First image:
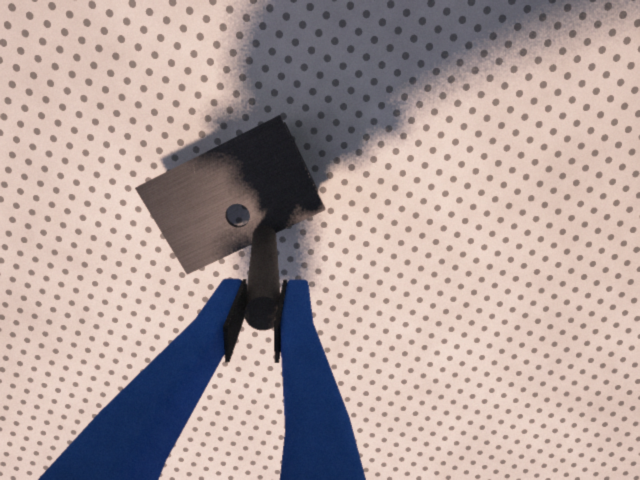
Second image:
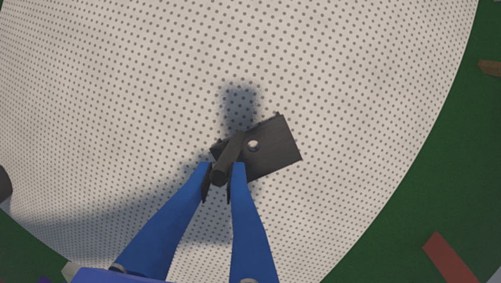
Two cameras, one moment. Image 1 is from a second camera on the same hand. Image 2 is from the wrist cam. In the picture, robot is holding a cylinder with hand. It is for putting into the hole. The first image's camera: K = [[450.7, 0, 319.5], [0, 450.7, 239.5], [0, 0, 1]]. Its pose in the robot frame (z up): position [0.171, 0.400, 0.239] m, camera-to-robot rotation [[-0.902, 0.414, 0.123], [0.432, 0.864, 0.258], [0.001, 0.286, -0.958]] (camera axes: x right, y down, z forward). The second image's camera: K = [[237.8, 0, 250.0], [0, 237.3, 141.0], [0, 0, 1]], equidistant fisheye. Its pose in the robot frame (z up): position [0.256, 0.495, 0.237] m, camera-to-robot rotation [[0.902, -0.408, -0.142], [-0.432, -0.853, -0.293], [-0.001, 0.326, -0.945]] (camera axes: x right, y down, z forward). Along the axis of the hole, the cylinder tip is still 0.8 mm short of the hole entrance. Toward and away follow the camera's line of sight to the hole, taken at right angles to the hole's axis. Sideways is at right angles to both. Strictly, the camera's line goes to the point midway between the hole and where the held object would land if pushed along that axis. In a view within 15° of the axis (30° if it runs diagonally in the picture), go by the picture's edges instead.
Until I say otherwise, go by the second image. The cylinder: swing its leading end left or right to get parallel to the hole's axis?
left

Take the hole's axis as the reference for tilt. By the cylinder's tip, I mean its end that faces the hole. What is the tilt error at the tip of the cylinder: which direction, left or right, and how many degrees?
Right, 6°

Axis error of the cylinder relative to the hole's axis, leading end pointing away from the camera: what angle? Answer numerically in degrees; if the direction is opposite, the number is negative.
0
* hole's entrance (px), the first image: [237, 215]
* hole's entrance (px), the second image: [253, 146]
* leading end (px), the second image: [239, 136]

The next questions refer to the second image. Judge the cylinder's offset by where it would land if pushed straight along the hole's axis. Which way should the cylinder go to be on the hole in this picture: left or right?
right

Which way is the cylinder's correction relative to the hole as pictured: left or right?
Right
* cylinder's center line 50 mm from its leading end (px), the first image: [263, 275]

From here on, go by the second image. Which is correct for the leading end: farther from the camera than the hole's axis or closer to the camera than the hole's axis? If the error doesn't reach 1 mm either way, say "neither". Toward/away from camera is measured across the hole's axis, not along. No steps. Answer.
closer

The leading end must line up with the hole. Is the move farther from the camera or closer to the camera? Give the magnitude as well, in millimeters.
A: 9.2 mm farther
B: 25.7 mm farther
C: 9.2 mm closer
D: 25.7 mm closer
A
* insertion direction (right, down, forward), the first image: [0.00, -0.29, 0.96]
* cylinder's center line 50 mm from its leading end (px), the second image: [228, 158]
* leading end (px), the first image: [264, 236]
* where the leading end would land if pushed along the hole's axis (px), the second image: [239, 136]
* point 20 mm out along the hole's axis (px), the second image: [253, 154]
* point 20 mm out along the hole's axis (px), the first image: [229, 226]
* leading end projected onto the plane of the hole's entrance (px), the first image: [264, 236]
